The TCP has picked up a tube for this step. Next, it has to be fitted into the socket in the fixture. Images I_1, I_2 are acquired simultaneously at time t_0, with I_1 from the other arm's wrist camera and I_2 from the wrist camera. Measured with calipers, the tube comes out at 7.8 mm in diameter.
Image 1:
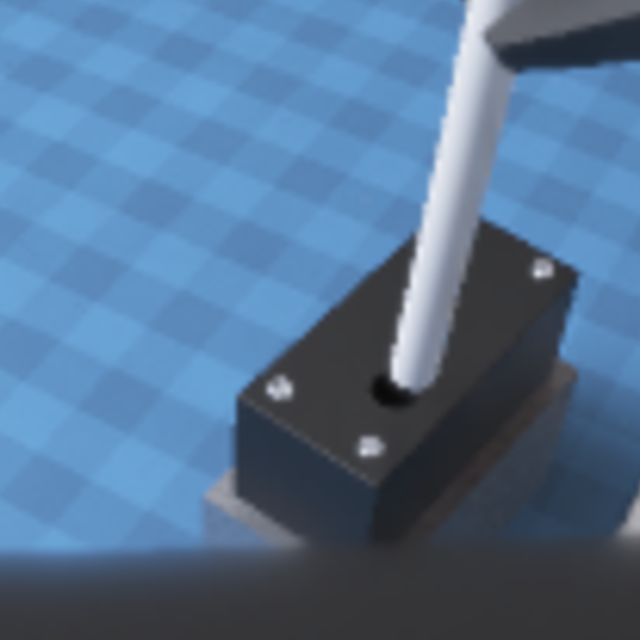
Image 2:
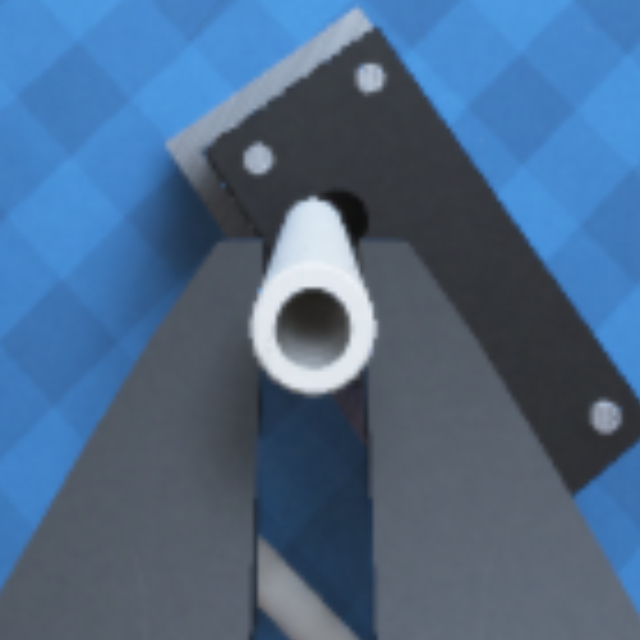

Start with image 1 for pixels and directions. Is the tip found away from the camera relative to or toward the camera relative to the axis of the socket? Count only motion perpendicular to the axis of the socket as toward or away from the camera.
Toward
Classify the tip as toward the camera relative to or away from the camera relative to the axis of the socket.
Toward
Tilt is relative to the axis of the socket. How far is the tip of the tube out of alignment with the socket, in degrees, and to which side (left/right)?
3 degrees, left
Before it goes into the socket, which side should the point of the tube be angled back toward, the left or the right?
It should be angled back toward the right.
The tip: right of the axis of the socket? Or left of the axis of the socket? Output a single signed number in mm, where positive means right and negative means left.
2.6
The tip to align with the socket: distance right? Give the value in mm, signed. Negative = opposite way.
-2.6
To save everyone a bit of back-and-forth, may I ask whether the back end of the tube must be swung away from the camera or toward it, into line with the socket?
Away
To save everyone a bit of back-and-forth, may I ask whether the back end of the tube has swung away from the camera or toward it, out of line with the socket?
Toward
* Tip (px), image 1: (413, 370)
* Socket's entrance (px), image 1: (395, 390)
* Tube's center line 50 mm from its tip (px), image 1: (463, 166)
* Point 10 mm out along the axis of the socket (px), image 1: (401, 353)
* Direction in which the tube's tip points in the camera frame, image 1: [-0.02, 0.58, 0.81]
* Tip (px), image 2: (313, 230)
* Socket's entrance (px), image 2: (338, 220)
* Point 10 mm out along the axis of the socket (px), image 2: (346, 224)
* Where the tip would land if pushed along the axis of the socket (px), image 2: (305, 225)
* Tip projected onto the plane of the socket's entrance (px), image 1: (407, 409)
